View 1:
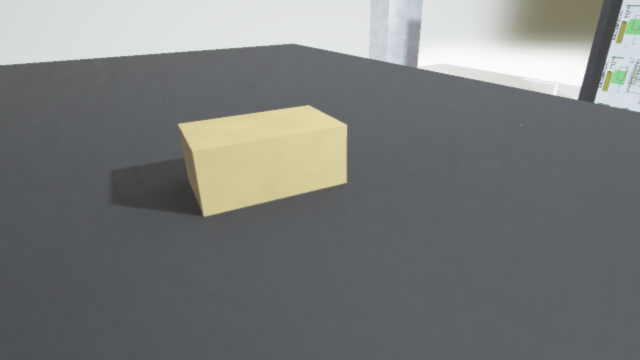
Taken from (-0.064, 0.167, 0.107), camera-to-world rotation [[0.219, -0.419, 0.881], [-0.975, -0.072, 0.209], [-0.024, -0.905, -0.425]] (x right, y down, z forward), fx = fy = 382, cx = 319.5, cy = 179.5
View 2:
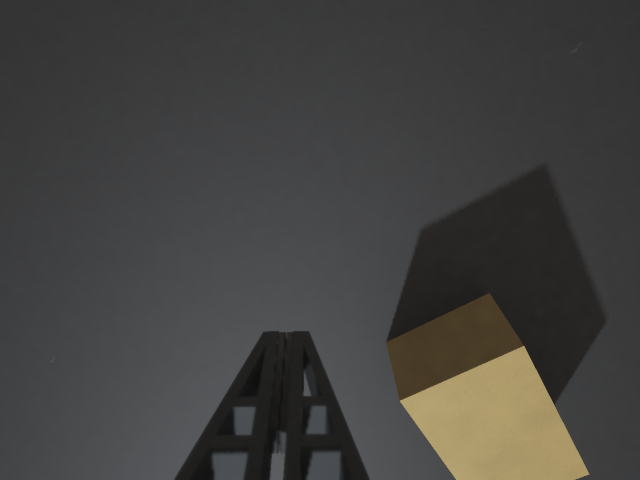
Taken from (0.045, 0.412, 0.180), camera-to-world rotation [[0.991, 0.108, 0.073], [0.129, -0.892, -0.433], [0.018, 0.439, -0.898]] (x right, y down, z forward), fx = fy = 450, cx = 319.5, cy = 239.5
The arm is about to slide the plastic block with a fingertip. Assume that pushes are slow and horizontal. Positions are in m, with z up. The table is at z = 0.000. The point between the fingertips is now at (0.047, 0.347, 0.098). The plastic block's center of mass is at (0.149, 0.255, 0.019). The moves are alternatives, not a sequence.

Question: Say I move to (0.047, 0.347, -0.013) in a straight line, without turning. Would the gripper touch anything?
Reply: Yes

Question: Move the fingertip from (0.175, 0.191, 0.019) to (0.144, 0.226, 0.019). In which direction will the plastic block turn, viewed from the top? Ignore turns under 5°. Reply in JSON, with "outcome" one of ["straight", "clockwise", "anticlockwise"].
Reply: {"outcome": "clockwise"}

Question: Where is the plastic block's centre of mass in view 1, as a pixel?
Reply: (263, 153)

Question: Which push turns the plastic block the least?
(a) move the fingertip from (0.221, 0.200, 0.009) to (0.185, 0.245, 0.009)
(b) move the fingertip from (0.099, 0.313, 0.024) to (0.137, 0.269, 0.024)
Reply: (b)

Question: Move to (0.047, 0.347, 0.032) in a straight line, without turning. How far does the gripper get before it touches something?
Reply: All the way
